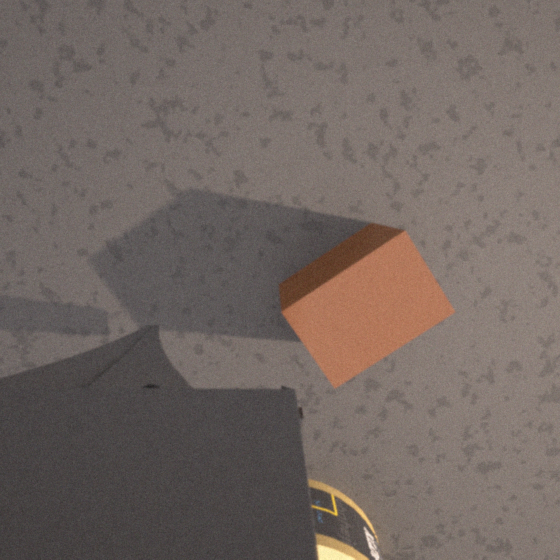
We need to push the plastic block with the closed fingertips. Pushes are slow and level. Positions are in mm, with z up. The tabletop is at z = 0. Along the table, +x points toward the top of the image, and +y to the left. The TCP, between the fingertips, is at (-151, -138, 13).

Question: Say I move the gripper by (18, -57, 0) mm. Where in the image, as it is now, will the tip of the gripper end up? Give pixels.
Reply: (316, 287)

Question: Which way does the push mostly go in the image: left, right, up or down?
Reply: right

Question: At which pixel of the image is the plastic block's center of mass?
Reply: (355, 296)

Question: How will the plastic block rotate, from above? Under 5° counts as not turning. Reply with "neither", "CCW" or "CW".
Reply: CW

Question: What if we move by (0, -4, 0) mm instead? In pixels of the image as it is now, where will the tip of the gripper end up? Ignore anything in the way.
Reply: (165, 338)

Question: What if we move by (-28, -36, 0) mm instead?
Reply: (256, 410)

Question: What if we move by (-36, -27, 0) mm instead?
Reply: (233, 431)
